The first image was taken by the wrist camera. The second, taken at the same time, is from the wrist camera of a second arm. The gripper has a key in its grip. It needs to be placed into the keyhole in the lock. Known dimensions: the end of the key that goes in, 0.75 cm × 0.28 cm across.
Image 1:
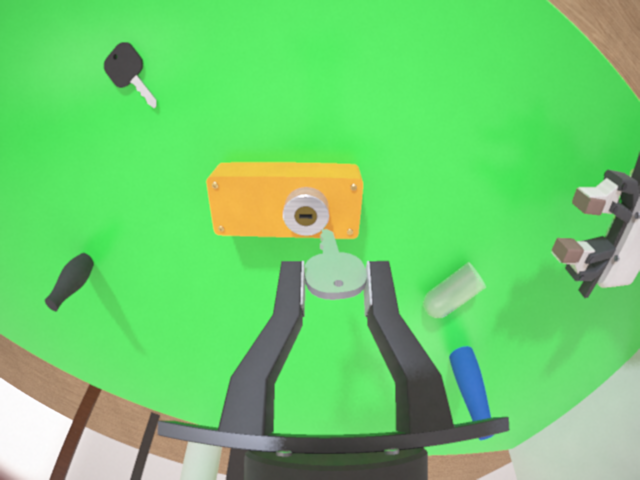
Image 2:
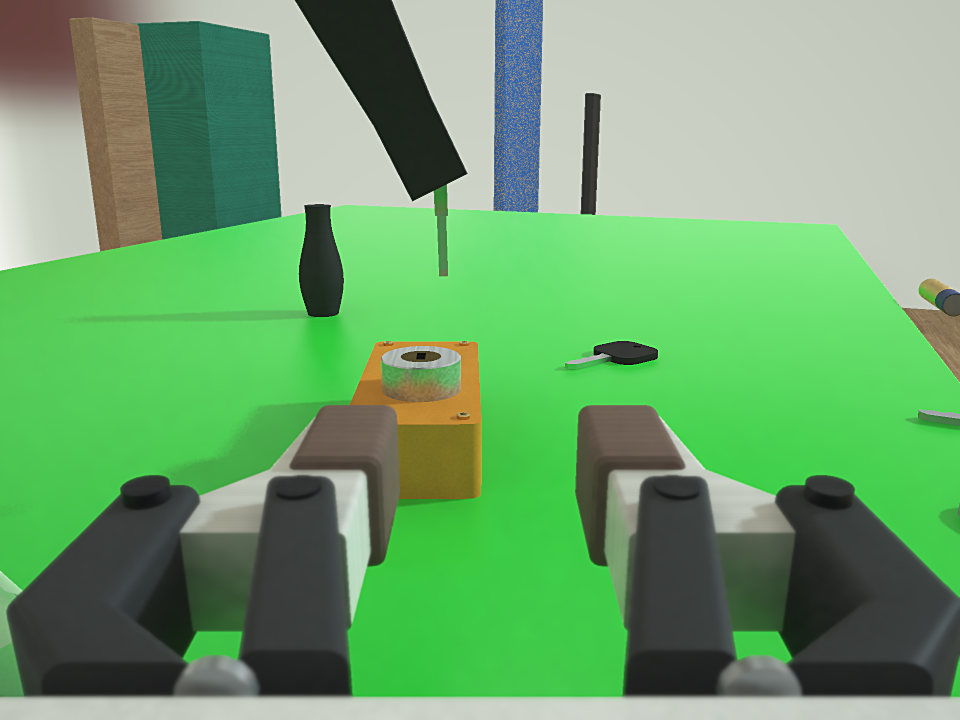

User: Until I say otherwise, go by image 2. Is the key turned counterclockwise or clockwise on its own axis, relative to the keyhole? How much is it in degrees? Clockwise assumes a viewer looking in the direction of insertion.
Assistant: counterclockwise, 2°
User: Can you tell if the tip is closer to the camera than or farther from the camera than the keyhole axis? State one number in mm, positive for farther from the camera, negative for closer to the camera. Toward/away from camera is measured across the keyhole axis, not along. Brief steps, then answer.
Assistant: Image 2: tip at [443, 275], keyhole at [421, 356]
Image 1: tip at [324, 231], keyhole at [305, 216]
Let g be the gap along the axis, d the offset away from image 2's camera, and s the offset to the right in image 2
s ≈ 7.6 mm
In image 2 it looks 25.1 mm out along the axis: 0.96 g + 0.28 d = 25.1
In image 1 it looks 9.6 mm across the axis (right is positive): -0.99 d - 0.12 s = 9.6
Solving: g = 29.2 mm, d = -10.6 mm
Answer: -10.6
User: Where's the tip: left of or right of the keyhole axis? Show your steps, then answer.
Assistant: Tip at [443, 275], keyhole at [421, 356]
Gap along the axis ≈ 29.2 mm
Pushed straight in, it lands at [444, 365]
Its miss has a component of 23.4 px right
Scale that way ≈ 3.07 px/mm
Offset = 23.4 / 3.07 = 7.6 mm
Answer: right
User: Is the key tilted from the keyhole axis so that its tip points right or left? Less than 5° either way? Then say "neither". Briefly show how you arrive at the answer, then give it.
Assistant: Tip at [443, 275]
20 mm back along its center line: [441, 211]
If it were straight, that would be at [443, 209]
The difference has a component of 1.8 px left
At about 3.32 px/mm, that's 1.8 / 3.32 = 0.5 mm
Its rear end leans asin(0.5 / 20) = 1° that way, so its tip points right
Answer: neither
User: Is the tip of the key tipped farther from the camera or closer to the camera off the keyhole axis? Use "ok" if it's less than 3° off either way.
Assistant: farther
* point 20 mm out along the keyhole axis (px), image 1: [304, 235]
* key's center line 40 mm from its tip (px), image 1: [338, 288]
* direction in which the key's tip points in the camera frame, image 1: [-0.12, -0.55, 0.83]
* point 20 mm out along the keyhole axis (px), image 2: [419, 297]
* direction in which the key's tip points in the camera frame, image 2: [0.01, 0.91, 0.41]
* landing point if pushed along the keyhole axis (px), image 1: [324, 204]
